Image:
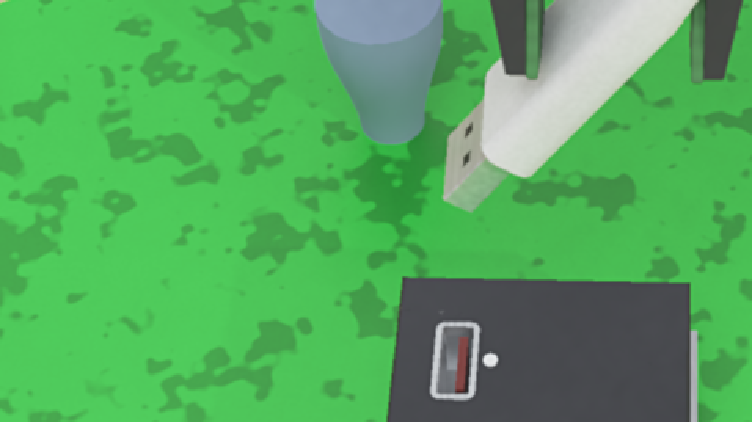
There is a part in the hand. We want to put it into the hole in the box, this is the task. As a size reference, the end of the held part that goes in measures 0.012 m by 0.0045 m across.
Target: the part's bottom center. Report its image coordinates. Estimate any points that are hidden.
[459, 174]
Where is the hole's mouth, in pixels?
[455, 360]
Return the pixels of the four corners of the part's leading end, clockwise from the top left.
[447, 136], [475, 149], [471, 214], [442, 200]
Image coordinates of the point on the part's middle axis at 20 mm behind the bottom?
[541, 89]
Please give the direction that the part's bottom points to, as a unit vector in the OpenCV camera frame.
[-0.60, 0.55, 0.58]
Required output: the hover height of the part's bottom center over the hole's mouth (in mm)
45
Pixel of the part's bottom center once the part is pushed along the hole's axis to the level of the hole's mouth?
[475, 361]
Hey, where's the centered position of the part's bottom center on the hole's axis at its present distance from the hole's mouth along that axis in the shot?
[437, 173]
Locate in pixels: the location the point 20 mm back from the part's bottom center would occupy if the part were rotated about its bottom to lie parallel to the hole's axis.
[450, 76]
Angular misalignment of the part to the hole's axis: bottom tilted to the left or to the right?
left
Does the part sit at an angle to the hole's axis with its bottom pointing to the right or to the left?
left
